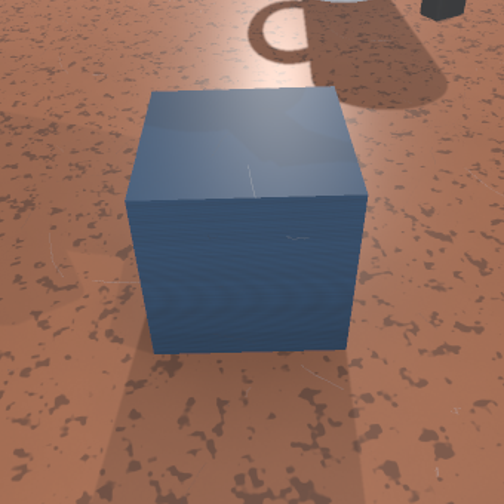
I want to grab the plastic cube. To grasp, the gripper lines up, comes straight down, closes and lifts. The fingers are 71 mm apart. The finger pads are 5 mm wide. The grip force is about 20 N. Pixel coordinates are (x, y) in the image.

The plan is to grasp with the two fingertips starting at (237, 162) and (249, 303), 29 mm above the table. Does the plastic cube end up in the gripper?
Yes.
